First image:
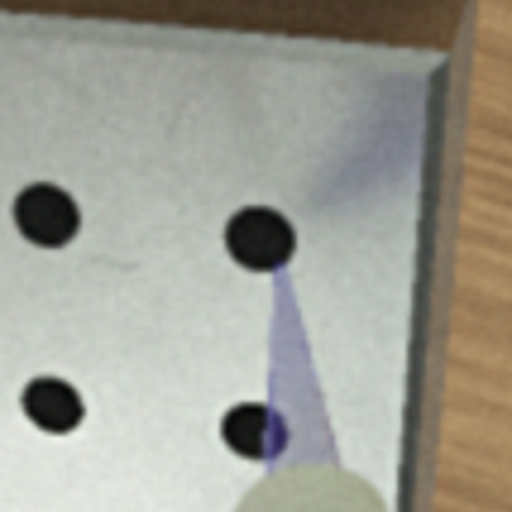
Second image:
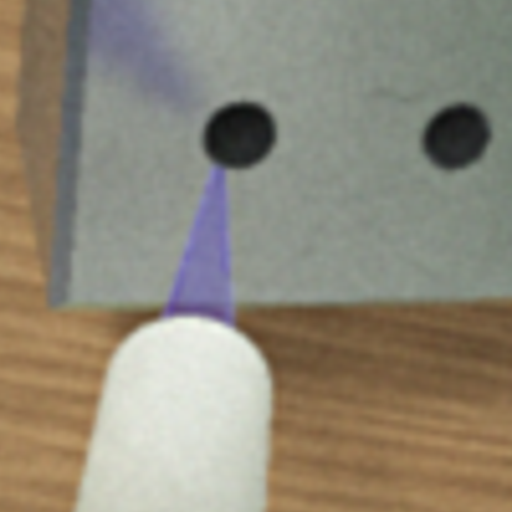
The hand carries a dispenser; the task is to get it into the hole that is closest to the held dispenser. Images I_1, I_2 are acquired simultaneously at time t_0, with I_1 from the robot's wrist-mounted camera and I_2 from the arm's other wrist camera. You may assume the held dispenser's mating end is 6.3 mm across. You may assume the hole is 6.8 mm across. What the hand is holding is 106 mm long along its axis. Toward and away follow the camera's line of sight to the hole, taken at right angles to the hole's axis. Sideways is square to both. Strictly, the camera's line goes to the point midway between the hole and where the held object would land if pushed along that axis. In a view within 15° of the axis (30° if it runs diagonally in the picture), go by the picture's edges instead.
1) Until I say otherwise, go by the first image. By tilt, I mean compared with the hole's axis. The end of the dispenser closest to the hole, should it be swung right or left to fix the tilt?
It should be swung right.

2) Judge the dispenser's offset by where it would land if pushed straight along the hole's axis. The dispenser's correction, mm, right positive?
-2.8 mm

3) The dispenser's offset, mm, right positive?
2.8 mm

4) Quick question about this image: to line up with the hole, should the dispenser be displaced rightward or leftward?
It should be displaced leftward.

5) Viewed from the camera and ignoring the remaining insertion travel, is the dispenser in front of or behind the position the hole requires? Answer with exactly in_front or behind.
in_front
